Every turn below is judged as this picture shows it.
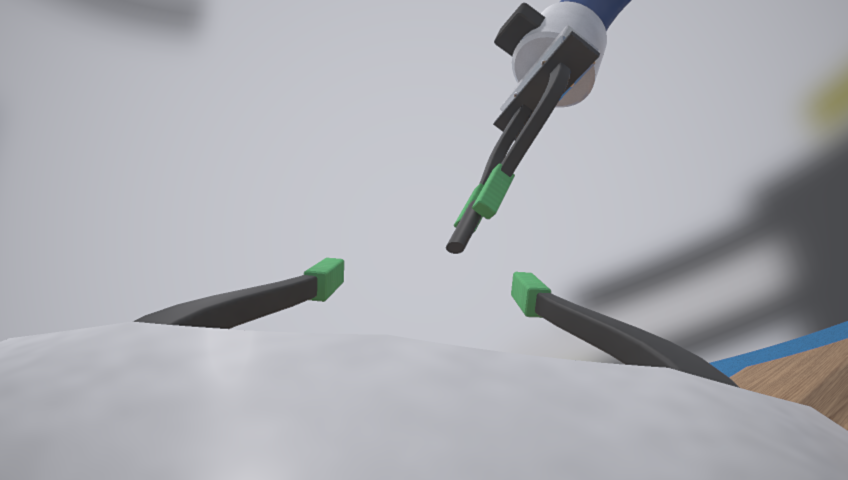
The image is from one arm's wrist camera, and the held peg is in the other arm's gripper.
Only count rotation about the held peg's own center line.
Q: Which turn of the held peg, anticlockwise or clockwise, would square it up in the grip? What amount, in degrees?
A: anticlockwise, 10°
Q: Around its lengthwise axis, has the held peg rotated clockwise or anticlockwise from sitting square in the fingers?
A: clockwise
